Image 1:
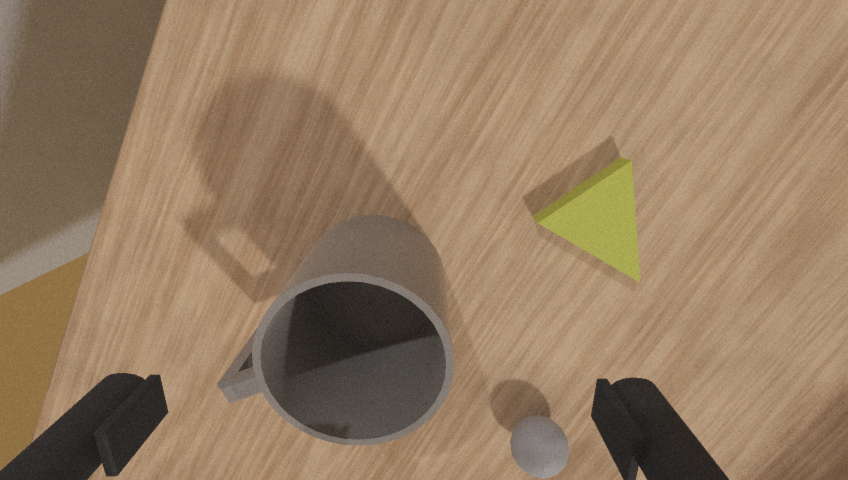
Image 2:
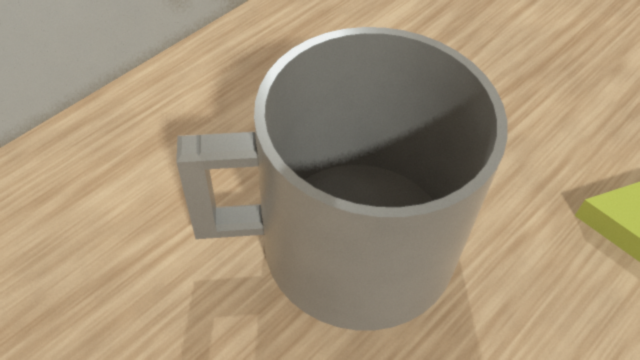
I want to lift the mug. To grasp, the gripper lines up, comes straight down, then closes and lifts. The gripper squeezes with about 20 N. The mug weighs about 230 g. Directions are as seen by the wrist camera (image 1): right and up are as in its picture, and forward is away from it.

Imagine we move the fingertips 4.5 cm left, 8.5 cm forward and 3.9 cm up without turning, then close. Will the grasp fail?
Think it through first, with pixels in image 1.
Open fingertips: [179, 232] and [413, 234]
Their height above the table: 6.4 cm
Way in: clear.
Between the pads: nothing. They close 0.4 cm to the side of it.
Answer: Yes
